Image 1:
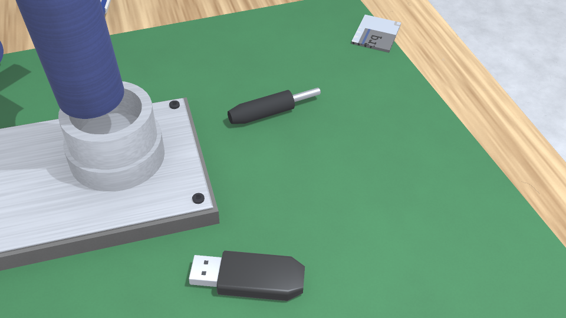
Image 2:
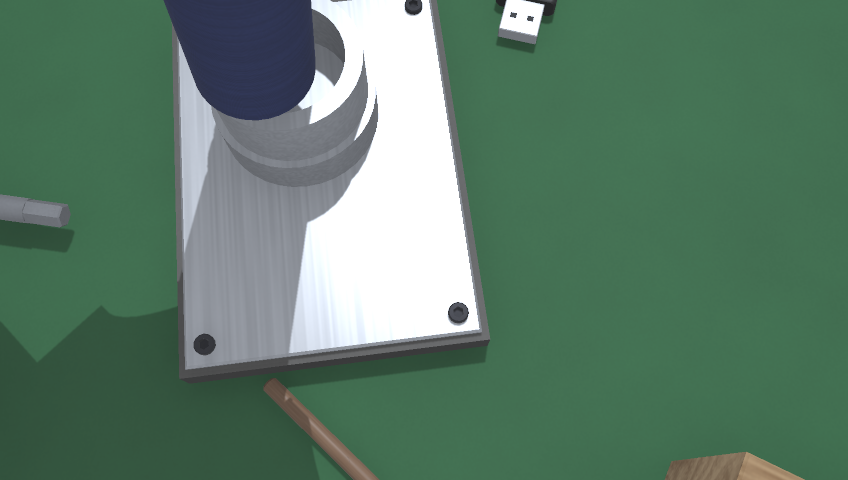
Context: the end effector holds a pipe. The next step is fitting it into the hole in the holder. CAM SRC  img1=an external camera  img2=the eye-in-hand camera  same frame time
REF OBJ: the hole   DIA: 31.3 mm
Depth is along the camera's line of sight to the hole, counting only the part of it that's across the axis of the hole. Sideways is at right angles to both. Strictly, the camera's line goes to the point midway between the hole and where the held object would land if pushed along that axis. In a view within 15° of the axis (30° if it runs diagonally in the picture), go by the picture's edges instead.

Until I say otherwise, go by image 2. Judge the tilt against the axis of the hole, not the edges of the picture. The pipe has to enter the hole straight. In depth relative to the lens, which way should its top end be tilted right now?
Away from the lens
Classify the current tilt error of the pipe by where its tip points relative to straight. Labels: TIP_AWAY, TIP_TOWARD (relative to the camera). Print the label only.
TIP_AWAY
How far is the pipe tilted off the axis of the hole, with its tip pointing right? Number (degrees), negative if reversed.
-5.0
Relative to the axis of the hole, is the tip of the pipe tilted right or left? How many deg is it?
5.0° left
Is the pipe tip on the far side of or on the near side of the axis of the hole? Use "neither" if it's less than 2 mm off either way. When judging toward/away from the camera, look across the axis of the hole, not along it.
near side
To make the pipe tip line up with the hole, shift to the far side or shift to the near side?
far side
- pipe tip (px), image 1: (90,94)
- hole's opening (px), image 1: (105,109)
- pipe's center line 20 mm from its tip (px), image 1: (79,60)
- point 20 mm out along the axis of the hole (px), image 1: (96,73)
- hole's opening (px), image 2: (281,57)
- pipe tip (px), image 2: (254,65)
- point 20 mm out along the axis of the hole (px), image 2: (265,6)
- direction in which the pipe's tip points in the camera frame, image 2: [-0.10, 0.30, 0.95]
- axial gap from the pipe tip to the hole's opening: 5.1 mm
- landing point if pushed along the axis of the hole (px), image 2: (259,76)
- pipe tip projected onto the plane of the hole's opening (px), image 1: (93,103)
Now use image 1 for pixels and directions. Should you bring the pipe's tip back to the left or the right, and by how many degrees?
The left, 2.3°
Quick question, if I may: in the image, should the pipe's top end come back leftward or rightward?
It should come back 2.3° rightward.
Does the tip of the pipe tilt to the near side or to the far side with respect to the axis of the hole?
far side
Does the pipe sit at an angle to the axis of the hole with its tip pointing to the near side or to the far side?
far side
